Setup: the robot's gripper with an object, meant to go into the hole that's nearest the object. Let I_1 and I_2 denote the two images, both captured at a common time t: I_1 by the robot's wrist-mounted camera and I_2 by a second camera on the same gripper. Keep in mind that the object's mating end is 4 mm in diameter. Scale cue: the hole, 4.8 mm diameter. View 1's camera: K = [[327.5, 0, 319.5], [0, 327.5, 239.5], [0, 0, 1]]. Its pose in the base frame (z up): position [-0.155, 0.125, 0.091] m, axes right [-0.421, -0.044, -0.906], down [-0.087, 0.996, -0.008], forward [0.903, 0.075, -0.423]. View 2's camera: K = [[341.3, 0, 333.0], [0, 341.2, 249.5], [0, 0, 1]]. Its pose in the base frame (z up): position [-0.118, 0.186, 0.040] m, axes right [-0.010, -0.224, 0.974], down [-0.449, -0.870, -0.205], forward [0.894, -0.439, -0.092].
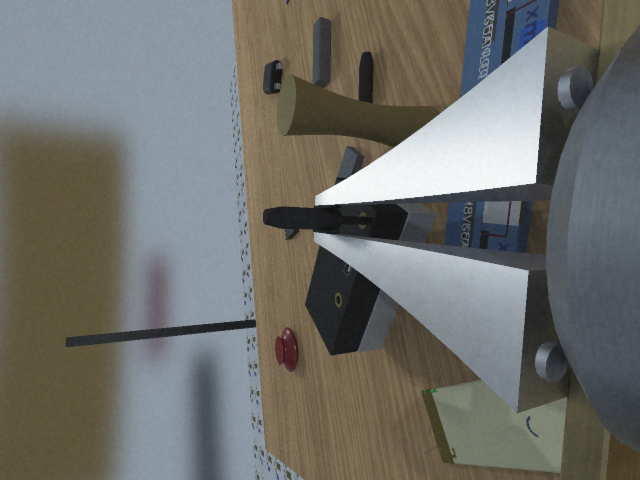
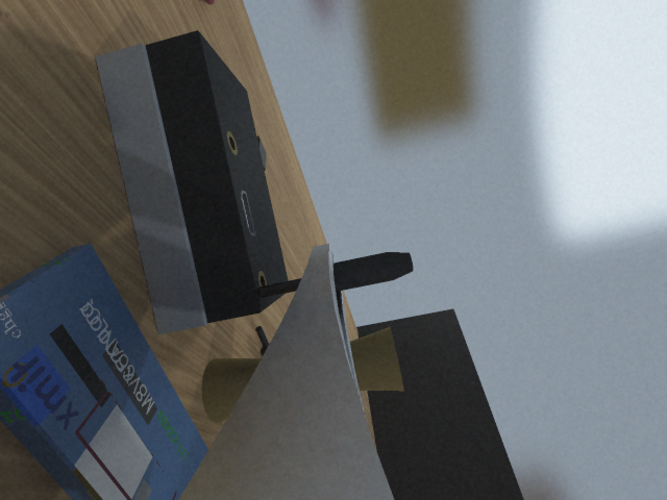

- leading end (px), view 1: [369, 220]
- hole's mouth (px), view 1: [362, 220]
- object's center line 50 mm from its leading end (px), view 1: [270, 217]
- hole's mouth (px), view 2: [262, 282]
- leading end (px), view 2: [259, 292]
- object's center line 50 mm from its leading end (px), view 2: [403, 263]
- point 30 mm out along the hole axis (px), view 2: [343, 265]
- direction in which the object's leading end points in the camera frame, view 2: [-0.97, 0.20, 0.09]
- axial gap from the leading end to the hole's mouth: 0.1 mm
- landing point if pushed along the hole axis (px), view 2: [259, 292]
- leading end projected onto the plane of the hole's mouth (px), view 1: [369, 220]
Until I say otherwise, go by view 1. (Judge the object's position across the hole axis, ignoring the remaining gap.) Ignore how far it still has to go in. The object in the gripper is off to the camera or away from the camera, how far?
To the camera, 6.7 mm.
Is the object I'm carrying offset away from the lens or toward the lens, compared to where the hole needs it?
It's offset toward the lens.
